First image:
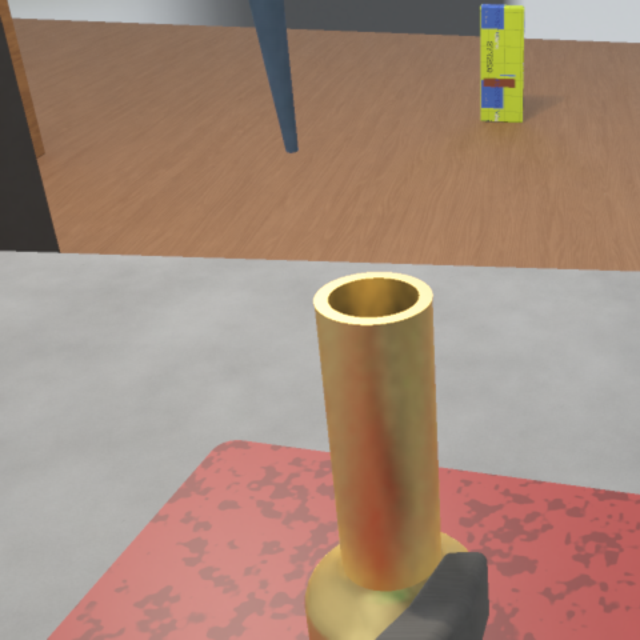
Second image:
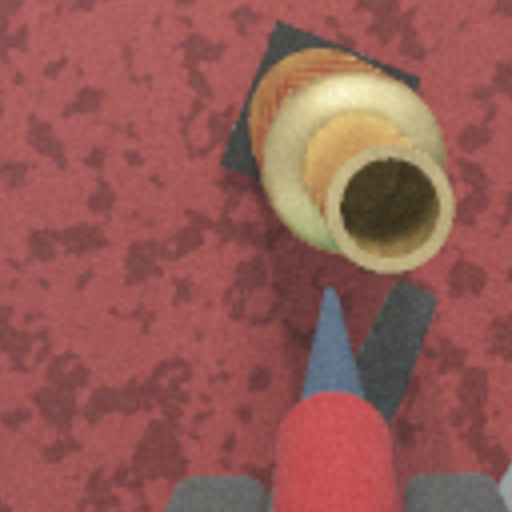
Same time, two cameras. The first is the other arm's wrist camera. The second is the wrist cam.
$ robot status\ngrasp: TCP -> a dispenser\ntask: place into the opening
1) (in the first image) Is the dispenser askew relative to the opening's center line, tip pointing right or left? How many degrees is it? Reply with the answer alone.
3° right
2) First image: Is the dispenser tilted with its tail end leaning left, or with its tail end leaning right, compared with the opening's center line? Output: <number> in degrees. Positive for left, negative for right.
3
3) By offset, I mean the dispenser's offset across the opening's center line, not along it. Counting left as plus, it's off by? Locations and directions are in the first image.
9.4 mm
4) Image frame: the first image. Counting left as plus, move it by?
-9.4 mm
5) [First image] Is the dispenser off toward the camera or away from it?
toward
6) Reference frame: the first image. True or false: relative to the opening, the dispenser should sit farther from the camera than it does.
True
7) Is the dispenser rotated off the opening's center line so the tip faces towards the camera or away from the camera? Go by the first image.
away
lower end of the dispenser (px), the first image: (292, 150)
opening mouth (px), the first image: (373, 296)
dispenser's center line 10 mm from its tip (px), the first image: (279, 75)
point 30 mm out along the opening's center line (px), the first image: (360, 103)
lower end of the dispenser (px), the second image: (330, 294)
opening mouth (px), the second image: (390, 208)
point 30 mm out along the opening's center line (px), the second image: (415, 240)
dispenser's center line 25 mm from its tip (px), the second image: (331, 356)
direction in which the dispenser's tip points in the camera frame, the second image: [0.03, -0.11, 0.99]
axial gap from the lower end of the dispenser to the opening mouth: 26.2 mm
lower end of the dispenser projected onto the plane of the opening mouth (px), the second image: (317, 260)
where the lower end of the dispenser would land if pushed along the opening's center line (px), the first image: (311, 327)
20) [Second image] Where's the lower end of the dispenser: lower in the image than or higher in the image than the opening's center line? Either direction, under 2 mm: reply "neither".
lower
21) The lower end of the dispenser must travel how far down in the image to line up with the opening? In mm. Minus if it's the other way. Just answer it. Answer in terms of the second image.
-7.3
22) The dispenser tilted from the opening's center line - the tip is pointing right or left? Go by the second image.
right
